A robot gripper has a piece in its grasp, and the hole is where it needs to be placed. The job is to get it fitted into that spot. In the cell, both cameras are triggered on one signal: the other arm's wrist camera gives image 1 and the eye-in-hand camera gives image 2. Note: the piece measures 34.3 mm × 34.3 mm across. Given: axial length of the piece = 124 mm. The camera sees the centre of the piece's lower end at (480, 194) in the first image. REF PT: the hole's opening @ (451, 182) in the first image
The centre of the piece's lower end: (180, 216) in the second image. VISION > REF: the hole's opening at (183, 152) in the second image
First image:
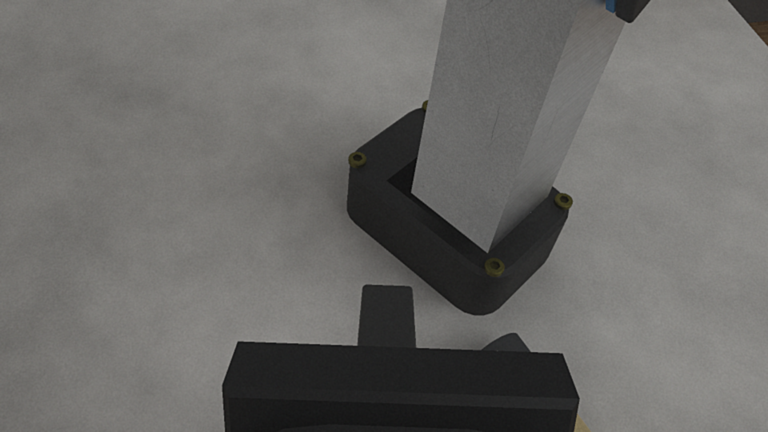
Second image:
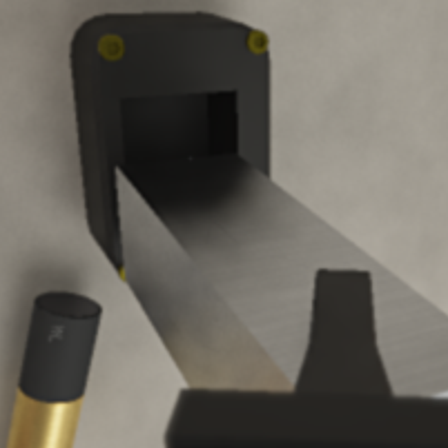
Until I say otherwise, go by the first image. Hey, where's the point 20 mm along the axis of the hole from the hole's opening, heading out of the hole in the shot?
(460, 146)
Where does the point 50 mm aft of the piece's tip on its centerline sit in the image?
(512, 92)
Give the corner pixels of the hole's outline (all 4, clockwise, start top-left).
(386, 180), (446, 134), (516, 184), (457, 236)
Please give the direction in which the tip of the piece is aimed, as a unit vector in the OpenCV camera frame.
[-0.08, 0.58, 0.81]
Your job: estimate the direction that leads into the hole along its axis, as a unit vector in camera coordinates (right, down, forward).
[-0.09, 0.60, 0.80]
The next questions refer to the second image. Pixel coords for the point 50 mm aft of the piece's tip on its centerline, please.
(245, 289)
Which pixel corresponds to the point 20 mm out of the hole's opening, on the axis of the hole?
(207, 171)
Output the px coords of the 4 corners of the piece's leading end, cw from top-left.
(115, 165), (236, 153), (237, 260), (124, 280)
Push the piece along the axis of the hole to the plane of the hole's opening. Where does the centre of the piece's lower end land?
(168, 203)
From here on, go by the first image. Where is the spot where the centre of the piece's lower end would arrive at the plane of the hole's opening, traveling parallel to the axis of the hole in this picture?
(473, 214)
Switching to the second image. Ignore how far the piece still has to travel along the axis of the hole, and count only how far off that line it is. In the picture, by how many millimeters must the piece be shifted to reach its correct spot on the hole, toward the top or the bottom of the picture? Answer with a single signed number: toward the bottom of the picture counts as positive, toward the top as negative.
-15.0 mm
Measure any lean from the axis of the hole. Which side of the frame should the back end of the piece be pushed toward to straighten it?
Right
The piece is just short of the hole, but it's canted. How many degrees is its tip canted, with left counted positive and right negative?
-2°
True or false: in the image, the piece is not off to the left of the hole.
False
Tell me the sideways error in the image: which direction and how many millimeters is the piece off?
Left, 6.1 mm
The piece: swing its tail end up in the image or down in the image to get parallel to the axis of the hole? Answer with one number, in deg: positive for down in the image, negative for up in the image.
-1
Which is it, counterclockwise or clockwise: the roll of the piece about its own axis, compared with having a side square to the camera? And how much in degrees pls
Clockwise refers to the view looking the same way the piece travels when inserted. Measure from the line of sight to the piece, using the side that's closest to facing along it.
clockwise, 35°
